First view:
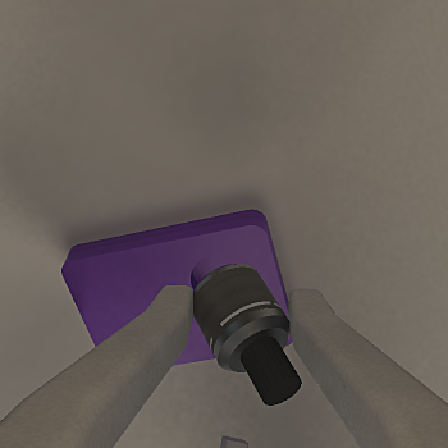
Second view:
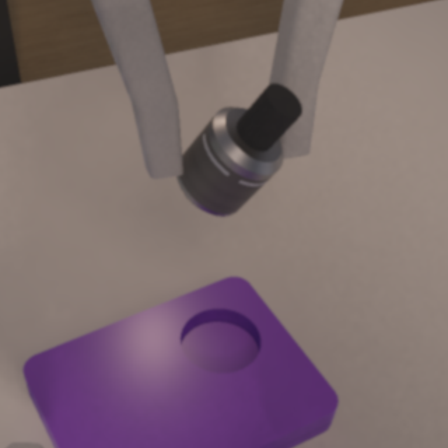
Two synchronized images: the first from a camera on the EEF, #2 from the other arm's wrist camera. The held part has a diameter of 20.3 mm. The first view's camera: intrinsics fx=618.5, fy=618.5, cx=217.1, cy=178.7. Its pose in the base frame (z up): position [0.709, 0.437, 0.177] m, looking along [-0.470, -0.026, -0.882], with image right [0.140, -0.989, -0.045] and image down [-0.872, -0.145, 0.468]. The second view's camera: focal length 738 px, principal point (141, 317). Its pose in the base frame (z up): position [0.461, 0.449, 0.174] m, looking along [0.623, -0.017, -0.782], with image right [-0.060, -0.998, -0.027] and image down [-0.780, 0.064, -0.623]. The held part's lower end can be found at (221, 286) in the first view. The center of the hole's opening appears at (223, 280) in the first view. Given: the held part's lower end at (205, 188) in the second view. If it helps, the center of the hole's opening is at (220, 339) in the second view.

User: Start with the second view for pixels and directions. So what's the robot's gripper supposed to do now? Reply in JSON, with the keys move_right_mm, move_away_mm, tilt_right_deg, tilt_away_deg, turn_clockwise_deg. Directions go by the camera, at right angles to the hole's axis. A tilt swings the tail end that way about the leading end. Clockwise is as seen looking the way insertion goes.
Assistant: {"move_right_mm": 7.0, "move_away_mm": -23.0, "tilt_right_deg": -30, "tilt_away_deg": 4, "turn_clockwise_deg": 0}
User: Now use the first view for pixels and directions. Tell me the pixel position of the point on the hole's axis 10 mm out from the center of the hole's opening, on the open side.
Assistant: (222, 299)
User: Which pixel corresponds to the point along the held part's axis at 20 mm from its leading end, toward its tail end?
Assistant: (255, 345)
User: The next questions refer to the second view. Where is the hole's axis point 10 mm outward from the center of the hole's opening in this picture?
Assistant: (222, 317)
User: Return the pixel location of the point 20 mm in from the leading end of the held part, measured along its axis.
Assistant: (249, 139)
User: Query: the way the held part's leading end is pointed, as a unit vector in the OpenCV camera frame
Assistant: [-0.46, 0.46, 0.76]
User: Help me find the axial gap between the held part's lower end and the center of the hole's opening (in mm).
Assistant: 34
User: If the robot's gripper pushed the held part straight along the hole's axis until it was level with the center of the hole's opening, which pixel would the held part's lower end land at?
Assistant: (200, 276)
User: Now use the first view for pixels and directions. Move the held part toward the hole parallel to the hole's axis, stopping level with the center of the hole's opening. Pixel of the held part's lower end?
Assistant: (225, 218)
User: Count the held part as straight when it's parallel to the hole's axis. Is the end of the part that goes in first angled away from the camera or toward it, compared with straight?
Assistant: toward
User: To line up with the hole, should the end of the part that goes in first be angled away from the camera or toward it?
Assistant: away
